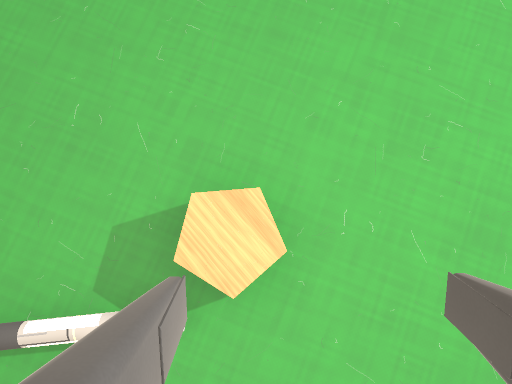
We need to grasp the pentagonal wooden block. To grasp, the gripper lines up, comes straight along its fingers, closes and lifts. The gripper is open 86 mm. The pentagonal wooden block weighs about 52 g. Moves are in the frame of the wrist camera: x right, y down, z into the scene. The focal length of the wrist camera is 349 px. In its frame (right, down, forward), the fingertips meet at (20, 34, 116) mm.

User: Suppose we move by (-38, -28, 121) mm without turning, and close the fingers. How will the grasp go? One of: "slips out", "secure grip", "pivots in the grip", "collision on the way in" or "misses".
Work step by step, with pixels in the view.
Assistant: Open fingertips: (166, 201) and (293, 200)
Their height above the table: 8 mm
Way in: clear.
The fingers overlap it by 23 mm from their tips.
Width at the pads: 54 mm
Once gripped, the pads press on it about 20° from head-on.
Weight: about 52 g
Center of mass: (230, 238)
The pads can hold that.
Answer: secure grip

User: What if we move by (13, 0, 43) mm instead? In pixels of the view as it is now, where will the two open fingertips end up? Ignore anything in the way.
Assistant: (234, 268) and (423, 266)
